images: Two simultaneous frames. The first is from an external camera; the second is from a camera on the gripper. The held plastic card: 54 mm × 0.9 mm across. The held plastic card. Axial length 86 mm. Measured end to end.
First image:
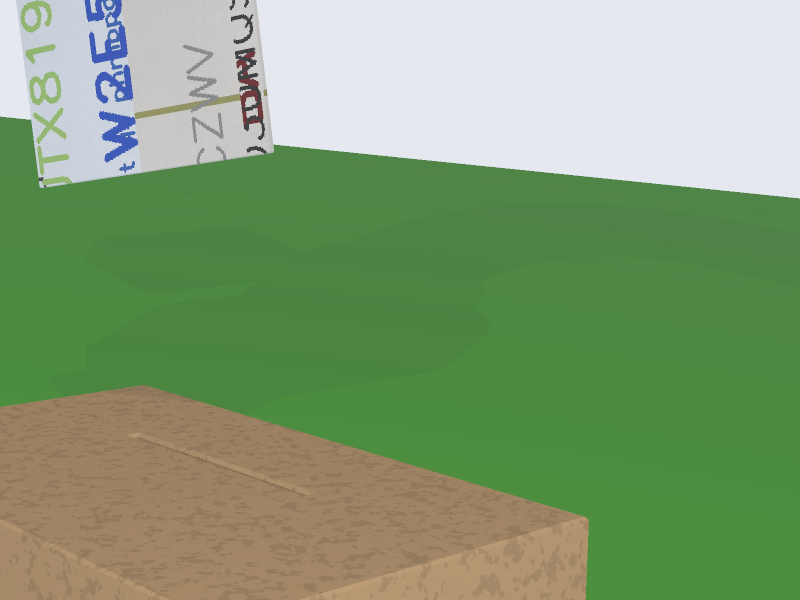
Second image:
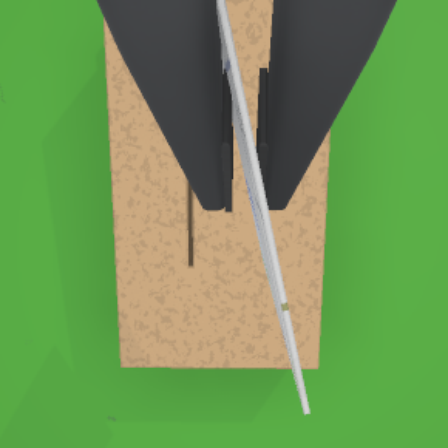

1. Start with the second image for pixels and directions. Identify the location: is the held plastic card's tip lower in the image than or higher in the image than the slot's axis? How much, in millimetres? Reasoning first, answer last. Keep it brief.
Tip at [243, 161], slot at [189, 189]
Gap along the axis ≈ 55.9 mm
Pushed straight in, it lands at [240, 170]
Its miss has a component of 18.3 px toward the top of the picture
Scale that way ≈ 2.97 px/mm
Offset = 18.3 / 2.97 = 6.2 mm
=> Higher, 6.2 mm
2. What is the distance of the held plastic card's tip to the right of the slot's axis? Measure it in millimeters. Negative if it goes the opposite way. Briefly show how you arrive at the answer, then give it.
Tip at [243, 161], slot at [189, 189]
Gap along the axis ≈ 55.9 mm
Pushed straight in, it lands at [240, 170]
Its miss has a component of 51.3 px right
Scale that way ≈ 2.82 px/mm
Offset = 51.3 / 2.82 = 18.2 mm
=> 18.2
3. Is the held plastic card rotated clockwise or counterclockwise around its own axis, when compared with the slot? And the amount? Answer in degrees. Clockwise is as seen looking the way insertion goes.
Counterclockwise, 14°
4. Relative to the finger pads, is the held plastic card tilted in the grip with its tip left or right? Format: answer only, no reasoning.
Left
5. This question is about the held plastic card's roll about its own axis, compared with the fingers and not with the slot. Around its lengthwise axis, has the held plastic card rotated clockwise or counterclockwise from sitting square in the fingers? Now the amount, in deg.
Counterclockwise, 13°
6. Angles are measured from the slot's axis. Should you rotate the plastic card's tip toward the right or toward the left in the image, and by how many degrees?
Toward the right, 2°
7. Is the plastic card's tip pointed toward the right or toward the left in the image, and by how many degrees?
Toward the left, 2°
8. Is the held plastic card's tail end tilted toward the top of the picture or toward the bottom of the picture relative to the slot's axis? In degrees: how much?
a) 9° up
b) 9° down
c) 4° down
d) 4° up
b
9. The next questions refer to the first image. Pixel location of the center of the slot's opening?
[215, 461]
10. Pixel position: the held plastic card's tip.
[150, 171]
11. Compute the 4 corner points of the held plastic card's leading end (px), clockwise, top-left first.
[45, 187], [264, 153], [267, 153], [48, 187]
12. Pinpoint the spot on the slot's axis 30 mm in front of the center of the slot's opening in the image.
[215, 305]
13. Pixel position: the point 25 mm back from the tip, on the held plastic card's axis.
[132, 26]
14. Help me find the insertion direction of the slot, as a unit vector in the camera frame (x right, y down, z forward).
[-0.02, 0.99, 0.15]
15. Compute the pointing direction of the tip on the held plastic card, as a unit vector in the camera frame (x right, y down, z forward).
[0.11, 0.99, 0.05]
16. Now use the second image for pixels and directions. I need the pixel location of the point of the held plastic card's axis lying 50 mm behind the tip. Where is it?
[254, 191]
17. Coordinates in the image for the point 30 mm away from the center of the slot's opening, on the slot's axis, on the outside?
[182, 187]
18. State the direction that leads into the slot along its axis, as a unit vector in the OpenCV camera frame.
[0.03, -0.28, 0.96]
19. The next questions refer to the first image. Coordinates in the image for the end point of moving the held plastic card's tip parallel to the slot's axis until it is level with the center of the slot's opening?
[152, 485]
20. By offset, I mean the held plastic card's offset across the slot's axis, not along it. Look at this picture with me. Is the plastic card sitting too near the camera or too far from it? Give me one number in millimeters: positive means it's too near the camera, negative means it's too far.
+15.4 mm
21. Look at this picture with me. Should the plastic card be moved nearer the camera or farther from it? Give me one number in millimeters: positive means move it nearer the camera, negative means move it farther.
-15.4 mm
